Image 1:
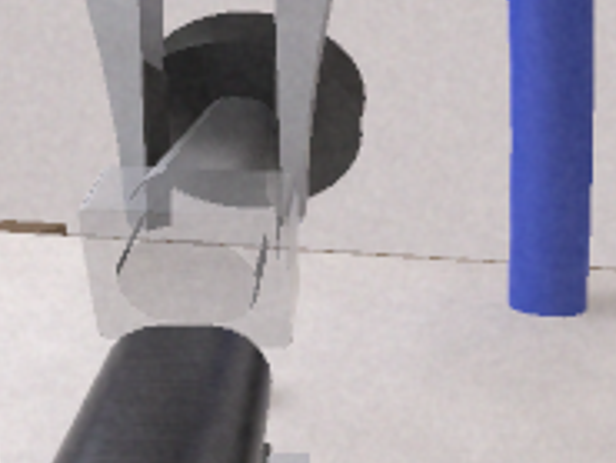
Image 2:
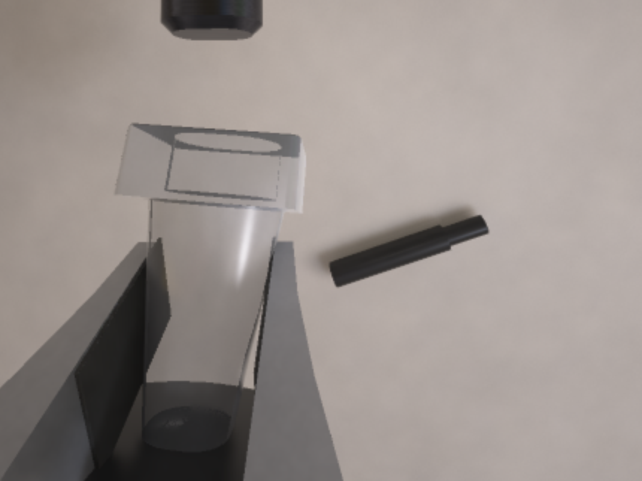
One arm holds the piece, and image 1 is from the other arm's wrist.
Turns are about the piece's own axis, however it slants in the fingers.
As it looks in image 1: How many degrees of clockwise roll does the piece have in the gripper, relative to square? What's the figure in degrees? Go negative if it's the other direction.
2

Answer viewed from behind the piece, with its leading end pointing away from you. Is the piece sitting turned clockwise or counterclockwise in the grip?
counterclockwise

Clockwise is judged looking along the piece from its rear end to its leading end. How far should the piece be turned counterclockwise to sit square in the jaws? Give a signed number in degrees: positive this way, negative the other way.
-2

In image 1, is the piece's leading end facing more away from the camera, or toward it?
toward
